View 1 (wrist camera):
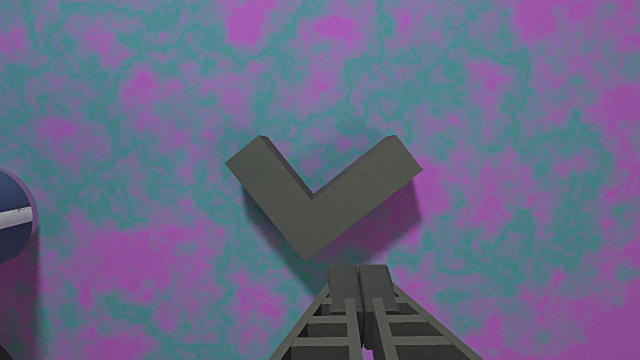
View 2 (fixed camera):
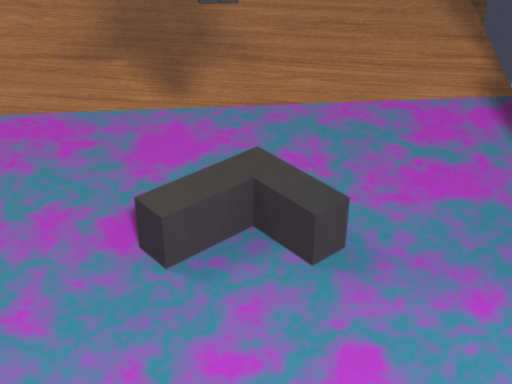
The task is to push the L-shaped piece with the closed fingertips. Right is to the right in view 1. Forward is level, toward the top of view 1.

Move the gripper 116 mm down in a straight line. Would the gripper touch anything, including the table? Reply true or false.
true
